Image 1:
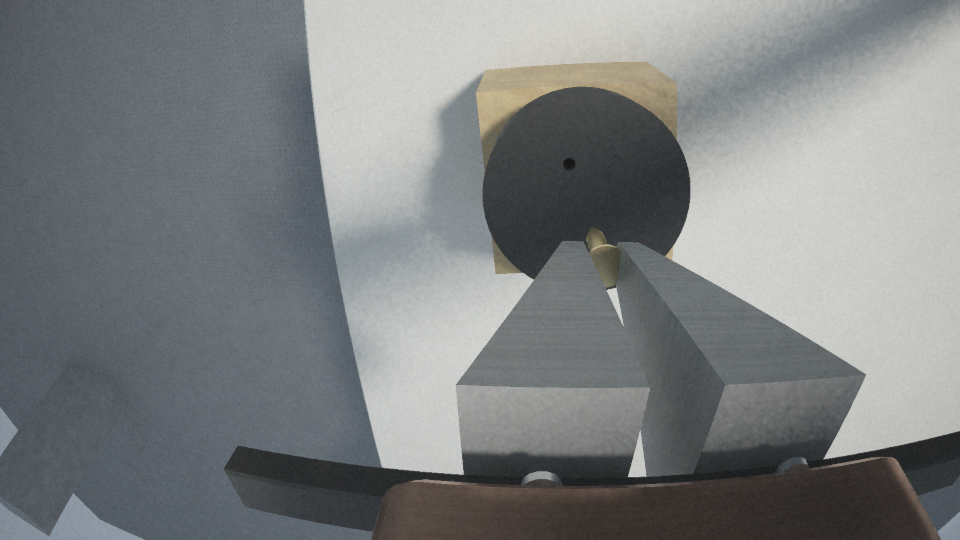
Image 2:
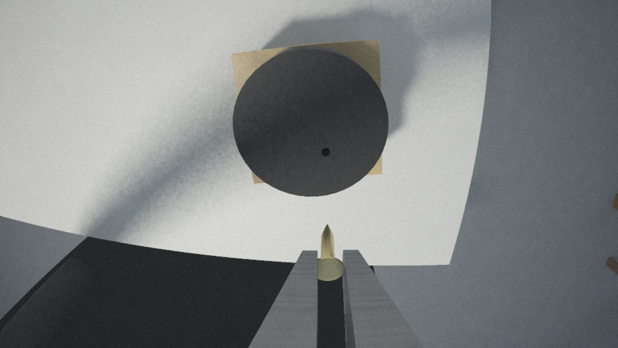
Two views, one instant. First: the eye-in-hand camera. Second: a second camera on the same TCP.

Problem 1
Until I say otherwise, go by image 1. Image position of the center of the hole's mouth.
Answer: (569, 164)

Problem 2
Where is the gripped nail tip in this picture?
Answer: (591, 228)

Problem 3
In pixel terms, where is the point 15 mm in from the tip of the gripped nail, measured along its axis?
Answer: (598, 246)

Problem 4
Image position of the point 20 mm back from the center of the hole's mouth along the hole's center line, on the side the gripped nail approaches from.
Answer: (572, 175)

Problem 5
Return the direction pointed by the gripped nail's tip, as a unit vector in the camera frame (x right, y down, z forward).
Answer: [0.08, -0.44, 0.89]

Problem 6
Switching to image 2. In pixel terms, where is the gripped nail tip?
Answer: (327, 225)

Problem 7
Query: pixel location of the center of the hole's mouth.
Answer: (325, 152)

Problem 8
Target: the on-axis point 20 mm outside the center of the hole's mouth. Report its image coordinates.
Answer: (326, 164)

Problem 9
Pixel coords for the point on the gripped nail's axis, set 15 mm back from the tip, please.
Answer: (327, 246)

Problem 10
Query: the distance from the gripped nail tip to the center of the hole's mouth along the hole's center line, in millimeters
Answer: 83

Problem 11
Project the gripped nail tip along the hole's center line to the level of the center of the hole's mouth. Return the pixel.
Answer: (324, 152)

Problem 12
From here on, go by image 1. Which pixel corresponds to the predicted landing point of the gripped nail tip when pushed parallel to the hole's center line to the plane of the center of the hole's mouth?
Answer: (571, 164)

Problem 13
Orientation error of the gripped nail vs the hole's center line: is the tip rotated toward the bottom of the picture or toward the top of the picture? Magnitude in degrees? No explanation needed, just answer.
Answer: 0.2° down

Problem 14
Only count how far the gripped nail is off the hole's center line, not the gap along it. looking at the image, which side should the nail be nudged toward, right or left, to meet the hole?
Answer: left

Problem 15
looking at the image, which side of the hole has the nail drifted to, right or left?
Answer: right

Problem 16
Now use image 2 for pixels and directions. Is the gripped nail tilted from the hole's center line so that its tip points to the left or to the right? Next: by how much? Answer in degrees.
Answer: 0.9° right
